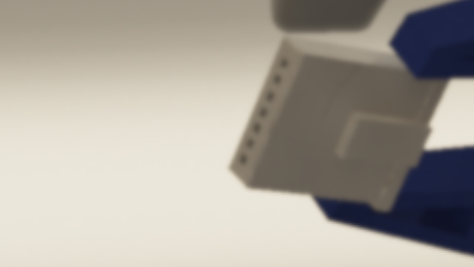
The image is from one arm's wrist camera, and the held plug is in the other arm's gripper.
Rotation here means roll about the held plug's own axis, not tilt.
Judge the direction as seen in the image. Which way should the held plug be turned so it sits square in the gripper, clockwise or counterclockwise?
clockwise
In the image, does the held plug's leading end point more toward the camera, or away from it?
toward
